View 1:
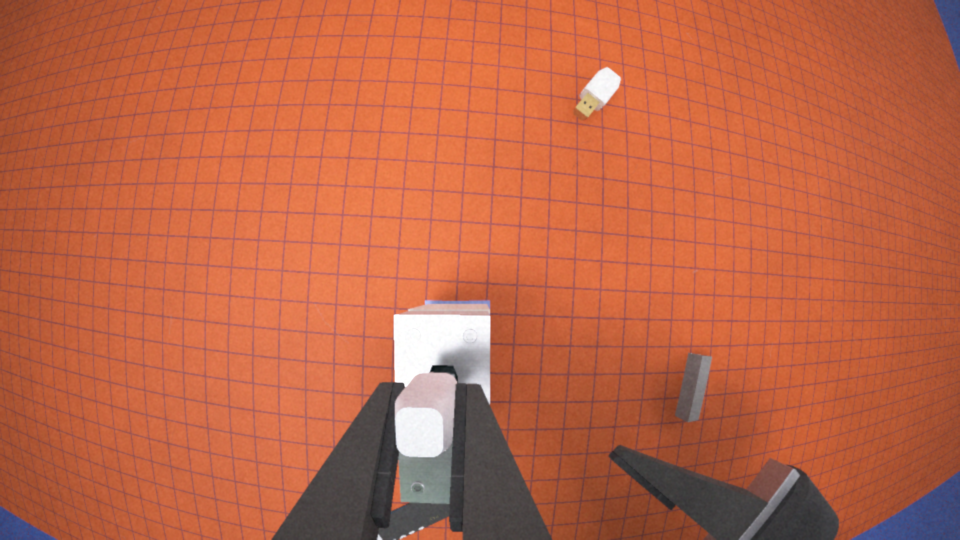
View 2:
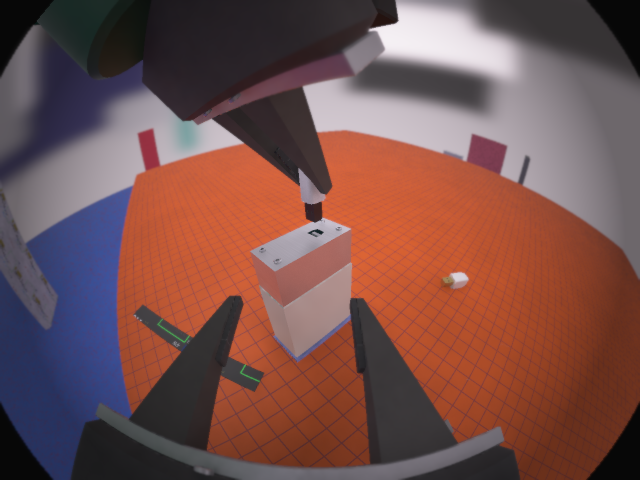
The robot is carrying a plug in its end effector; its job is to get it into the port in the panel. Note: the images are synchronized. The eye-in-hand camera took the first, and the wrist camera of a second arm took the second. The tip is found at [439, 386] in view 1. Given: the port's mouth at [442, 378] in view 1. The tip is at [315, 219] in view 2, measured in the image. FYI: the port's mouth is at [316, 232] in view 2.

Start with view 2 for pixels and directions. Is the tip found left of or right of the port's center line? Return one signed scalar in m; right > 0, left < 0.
0.000
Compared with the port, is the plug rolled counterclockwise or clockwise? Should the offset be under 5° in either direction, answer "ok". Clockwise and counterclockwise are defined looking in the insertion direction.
ok
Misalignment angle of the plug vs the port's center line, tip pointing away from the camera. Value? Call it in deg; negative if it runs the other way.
0
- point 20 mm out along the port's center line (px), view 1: [435, 395]
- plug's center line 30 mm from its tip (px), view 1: [424, 420]
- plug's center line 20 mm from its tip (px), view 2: [312, 186]
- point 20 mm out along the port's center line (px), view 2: [313, 202]
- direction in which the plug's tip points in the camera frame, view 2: [0.06, 0.86, 0.51]
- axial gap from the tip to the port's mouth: 0.009 m
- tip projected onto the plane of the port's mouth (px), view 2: [316, 232]
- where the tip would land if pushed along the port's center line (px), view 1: [442, 378]
